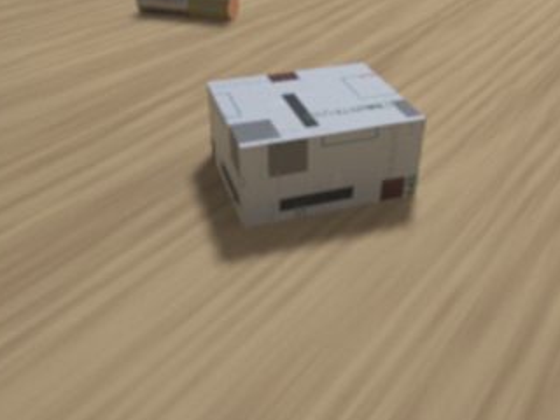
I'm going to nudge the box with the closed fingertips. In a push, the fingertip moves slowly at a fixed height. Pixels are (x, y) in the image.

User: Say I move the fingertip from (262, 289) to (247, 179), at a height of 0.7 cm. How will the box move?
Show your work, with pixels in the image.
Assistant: In the image, it goes mostly up.
The center of mass is at (309, 137). Projected to the push's height, it's at (308, 157).
The push's line passes left of the center of mass.
Pushing up, left of the center of mass, turns it clockwise.
Answer: It slides, and turns clockwise by about 25° (seen from above).
